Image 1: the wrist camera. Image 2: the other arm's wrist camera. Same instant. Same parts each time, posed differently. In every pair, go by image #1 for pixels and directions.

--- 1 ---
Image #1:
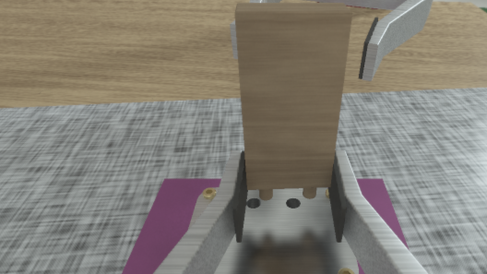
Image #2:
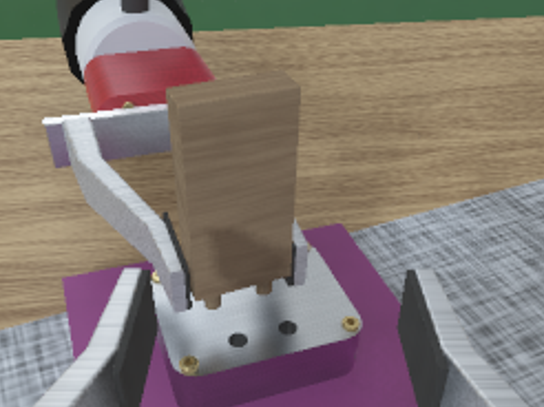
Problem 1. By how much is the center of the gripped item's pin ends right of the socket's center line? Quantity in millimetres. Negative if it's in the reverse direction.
6.6
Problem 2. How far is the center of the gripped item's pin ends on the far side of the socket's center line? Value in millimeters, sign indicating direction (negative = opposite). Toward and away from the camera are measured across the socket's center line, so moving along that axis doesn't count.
-8.3
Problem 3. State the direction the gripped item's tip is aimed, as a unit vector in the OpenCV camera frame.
[-0.01, 0.81, 0.59]

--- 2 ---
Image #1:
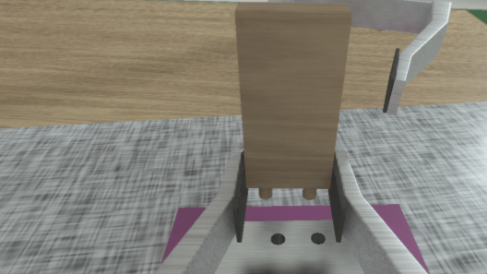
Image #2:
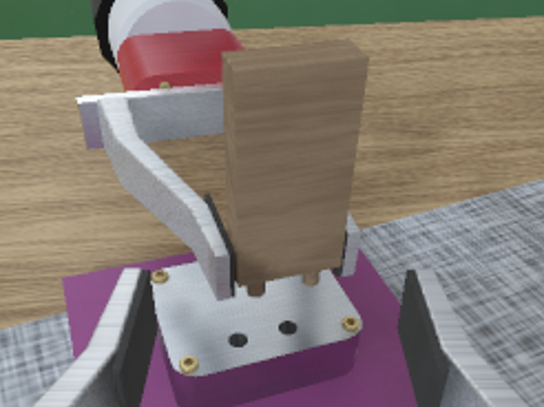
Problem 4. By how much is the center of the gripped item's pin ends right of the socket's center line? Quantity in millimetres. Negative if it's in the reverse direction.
-5.5
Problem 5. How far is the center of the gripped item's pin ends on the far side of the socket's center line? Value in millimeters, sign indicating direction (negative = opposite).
2.9
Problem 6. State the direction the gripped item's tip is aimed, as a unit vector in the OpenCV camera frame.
[-0.02, 0.81, 0.58]

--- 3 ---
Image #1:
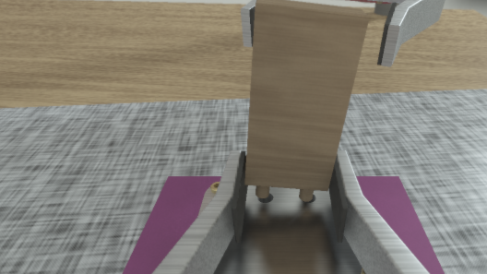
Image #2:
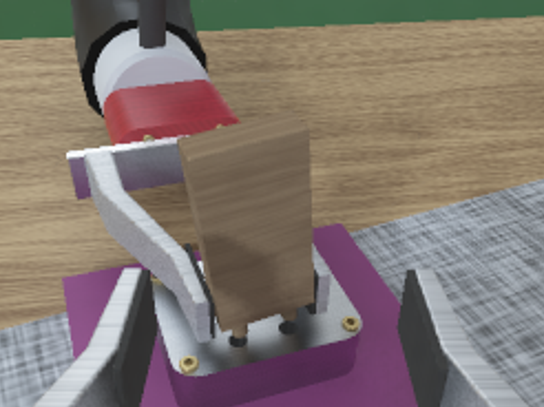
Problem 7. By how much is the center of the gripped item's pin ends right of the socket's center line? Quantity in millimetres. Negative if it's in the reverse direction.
-1.3
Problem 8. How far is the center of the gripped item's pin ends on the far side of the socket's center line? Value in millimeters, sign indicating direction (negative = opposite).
-2.1
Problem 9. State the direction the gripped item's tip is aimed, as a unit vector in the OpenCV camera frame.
[-0.11, 0.83, 0.55]
